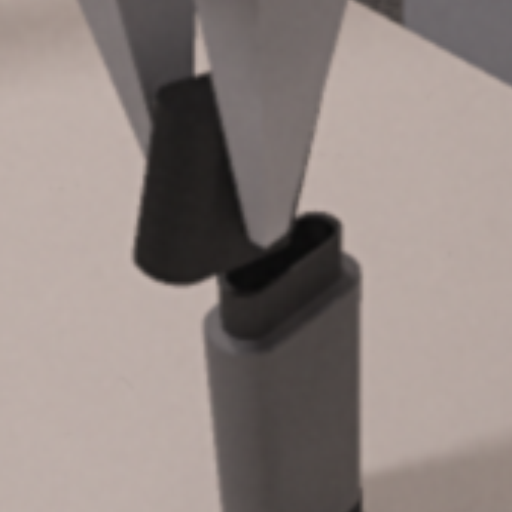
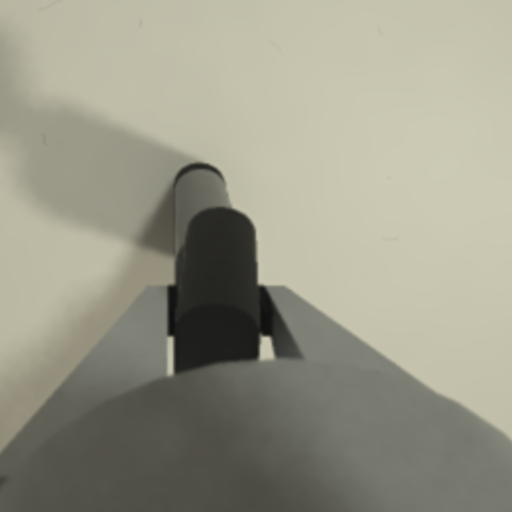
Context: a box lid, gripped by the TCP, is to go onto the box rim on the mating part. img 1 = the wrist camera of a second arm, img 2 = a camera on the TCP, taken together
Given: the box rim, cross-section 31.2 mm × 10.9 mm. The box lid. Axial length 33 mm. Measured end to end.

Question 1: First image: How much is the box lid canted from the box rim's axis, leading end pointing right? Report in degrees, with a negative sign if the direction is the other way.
-13.3
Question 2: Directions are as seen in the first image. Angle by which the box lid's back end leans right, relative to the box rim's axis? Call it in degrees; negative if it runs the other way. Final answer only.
13.3
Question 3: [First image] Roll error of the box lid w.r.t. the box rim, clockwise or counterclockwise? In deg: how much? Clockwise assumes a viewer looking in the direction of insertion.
0.8 deg clockwise
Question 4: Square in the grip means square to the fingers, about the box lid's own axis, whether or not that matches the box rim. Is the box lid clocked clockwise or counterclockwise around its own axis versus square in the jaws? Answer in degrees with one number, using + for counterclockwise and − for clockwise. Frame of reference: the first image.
-0.2
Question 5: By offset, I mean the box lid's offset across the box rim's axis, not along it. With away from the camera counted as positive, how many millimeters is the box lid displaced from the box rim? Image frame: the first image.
-12 mm
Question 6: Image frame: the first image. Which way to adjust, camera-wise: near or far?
Far.
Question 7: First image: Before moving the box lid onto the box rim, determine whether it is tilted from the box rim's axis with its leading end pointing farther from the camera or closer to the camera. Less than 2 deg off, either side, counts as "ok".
closer
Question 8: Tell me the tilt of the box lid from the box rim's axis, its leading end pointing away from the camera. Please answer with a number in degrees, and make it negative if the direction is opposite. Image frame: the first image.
-6.0
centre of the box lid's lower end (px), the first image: (213, 246)
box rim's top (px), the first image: (280, 252)
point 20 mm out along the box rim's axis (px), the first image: (276, 170)
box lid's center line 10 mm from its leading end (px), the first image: (221, 201)
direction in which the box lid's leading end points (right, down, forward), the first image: [-0.16, 0.80, 0.58]
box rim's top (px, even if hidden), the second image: (213, 324)
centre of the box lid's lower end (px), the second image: (219, 275)
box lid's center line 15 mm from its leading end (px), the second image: (217, 319)
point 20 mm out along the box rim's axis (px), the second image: (219, 365)
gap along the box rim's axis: 12 mm
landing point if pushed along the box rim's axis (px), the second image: (215, 255)
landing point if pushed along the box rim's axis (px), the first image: (217, 296)
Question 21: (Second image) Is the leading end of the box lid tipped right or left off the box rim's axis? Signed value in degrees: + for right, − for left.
6.9
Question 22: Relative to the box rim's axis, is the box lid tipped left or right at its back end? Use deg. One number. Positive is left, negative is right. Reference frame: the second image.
6.9
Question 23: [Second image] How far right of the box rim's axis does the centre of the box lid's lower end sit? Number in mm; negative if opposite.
3
